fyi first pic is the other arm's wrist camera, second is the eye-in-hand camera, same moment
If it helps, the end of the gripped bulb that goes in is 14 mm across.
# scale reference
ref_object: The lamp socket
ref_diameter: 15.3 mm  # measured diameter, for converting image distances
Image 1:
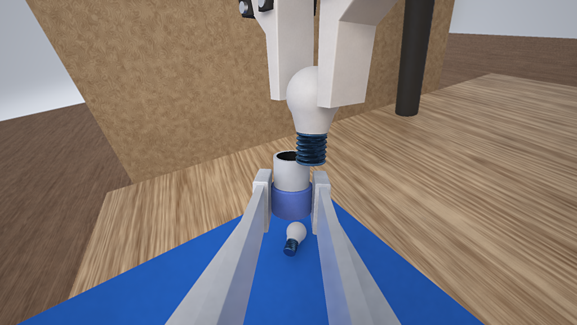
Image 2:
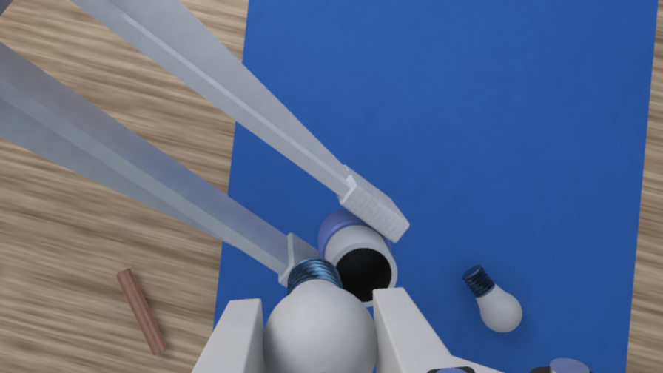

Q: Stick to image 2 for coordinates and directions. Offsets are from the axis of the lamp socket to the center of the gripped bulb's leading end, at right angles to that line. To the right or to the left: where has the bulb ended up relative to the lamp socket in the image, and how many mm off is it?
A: To the left, 12.8 mm
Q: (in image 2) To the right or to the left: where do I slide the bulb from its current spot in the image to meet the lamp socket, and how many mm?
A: To the right, 12.8 mm
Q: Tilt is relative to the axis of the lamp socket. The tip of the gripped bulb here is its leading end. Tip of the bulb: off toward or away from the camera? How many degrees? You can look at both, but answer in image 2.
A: Toward, 2°
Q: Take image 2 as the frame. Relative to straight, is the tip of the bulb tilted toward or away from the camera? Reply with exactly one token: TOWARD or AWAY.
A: TOWARD
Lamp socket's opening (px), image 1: (291, 155)
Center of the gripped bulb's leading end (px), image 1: (310, 161)
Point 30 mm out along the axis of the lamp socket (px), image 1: (292, 92)
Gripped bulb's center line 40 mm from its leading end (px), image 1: (315, 67)
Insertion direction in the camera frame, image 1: [0.00, 0.94, 0.33]
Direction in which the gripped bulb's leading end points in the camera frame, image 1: [-0.02, 0.95, 0.31]
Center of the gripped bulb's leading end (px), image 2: (313, 280)
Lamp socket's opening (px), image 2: (362, 275)
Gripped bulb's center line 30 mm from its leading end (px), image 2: (320, 346)
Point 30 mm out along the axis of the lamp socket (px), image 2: (382, 334)
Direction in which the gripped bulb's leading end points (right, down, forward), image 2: [-0.08, -0.24, 0.97]
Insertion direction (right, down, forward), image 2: [-0.07, -0.21, 0.97]
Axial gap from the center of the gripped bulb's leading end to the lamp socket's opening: 0.0004 m
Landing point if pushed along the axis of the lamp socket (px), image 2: (313, 280)
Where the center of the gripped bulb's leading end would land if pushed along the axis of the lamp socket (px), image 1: (310, 162)
